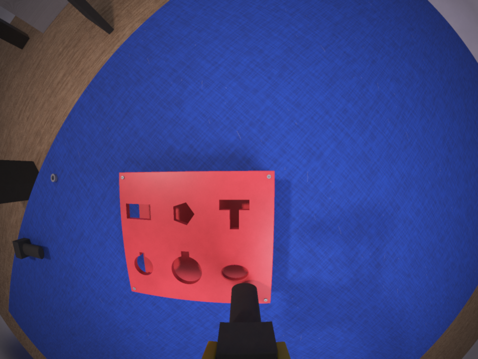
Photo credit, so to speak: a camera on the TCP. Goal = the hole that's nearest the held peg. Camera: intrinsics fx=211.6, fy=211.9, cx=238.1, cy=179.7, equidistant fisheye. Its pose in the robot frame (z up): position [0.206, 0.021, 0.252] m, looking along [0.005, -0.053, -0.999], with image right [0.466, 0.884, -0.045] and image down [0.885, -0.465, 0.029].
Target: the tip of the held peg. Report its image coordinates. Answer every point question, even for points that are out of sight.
(244, 288)
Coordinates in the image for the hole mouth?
(234, 273)
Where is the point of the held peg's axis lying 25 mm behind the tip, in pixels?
(244, 303)
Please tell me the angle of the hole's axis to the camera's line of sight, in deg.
27.1
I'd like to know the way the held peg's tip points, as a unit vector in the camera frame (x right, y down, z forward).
[0.01, -0.08, 1.00]
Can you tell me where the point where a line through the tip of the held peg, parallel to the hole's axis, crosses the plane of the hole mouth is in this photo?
(244, 283)
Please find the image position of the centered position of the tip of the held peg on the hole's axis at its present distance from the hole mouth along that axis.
(234, 278)
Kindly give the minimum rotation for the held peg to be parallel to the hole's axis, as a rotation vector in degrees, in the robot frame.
[1, -4, 0]
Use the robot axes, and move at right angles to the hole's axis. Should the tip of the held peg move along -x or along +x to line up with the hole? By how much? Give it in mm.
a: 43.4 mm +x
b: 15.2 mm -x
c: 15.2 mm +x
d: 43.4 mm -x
b
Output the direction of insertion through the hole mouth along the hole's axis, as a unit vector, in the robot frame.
[0.00, 0.00, -1.00]
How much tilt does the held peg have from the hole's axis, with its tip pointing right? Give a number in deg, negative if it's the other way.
-2.3
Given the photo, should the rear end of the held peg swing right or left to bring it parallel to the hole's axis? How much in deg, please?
2.3 degrees left
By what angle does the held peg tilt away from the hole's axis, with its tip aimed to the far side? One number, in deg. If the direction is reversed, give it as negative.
-2.7
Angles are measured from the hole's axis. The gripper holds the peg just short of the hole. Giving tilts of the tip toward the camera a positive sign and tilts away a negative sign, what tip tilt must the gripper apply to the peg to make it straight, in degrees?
-2.7°
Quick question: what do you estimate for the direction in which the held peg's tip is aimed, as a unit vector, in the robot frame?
[-0.06, -0.01, -1.00]
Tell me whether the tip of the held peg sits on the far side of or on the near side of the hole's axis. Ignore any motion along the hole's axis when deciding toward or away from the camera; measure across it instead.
far side
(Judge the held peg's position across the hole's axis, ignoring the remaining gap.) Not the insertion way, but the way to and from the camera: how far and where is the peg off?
11.1 mm too far from the camera
